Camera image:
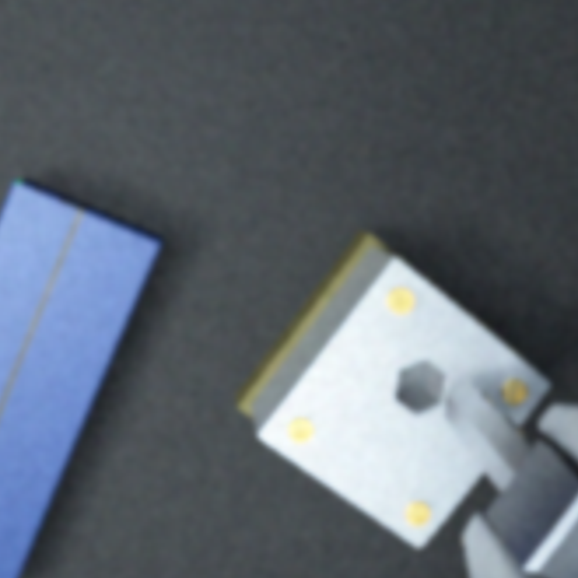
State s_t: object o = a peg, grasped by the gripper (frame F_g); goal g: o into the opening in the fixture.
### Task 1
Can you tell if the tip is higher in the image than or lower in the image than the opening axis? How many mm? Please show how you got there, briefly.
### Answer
Tip at (465, 405), opening at (421, 387)
Gap along the axis ≈ 3.8 mm
Pushed straight in, it lands at (459, 400)
Its miss has a component of 12.6 px toward the bottom of the picture
Scale that way ≈ 5.24 px/mm
Offset = 12.6 / 5.24 = 2.4 mm
Final answer: 2.4 mm lower

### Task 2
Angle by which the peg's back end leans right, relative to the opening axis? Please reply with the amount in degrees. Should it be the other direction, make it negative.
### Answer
-1

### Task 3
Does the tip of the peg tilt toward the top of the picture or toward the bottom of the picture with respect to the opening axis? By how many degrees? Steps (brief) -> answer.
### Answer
Tip at (465, 405)
50 mm back along its center line: (566, 523)
If it were straight, that would be at (577, 508)
The difference has a component of 14.8 px toward the bottom of the picture
At about 7.13 px/mm, that's 14.8 / 7.13 = 2.1 mm
Its back end leans asin(2.1 / 50) = 2° that way, so its tip points toward the top of the picture
Final answer: 2° up

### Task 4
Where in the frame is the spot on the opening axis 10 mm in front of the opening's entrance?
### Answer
(436, 402)

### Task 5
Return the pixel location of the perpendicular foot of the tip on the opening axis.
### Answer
(427, 393)
